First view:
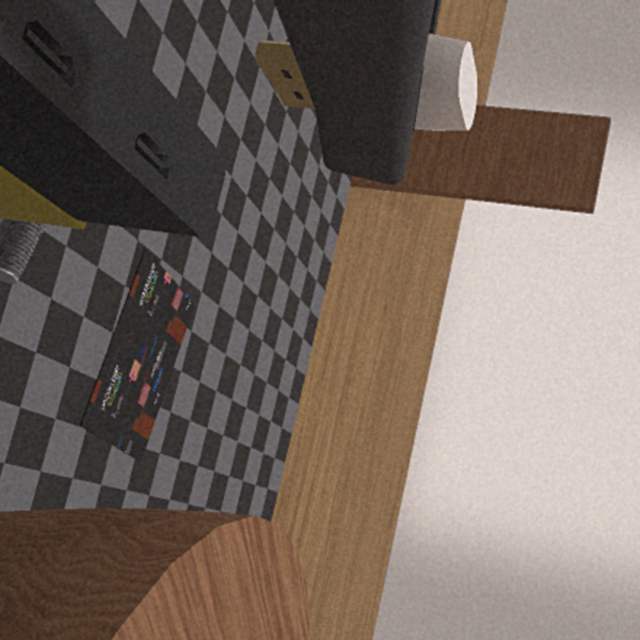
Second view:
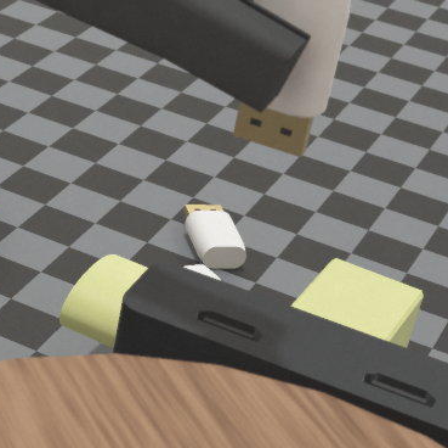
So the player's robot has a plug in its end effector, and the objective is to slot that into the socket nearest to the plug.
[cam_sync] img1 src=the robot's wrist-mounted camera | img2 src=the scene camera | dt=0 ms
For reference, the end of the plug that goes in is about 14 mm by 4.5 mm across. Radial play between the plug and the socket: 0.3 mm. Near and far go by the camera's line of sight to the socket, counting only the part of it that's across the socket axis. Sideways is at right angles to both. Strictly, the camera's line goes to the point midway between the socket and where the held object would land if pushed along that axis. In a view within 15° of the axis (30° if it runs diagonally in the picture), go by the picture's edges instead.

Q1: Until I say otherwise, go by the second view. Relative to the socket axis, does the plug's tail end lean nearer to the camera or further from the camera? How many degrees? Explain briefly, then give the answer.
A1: If it were straight, the plug would be seen about 64° from end-on
It's seen about 64° from end-on
Its tail end leans 64 - 64 = 0°
Answer: 0 degrees
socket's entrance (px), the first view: (51, 51)
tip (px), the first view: (272, 70)
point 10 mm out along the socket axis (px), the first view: (100, 56)
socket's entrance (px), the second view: (229, 324)
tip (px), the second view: (270, 142)
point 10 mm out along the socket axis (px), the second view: (238, 284)
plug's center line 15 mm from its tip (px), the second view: (286, 72)
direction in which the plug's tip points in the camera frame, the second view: [-0.09, 0.83, 0.55]
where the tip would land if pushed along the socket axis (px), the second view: (228, 324)
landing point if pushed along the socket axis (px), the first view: (50, 51)
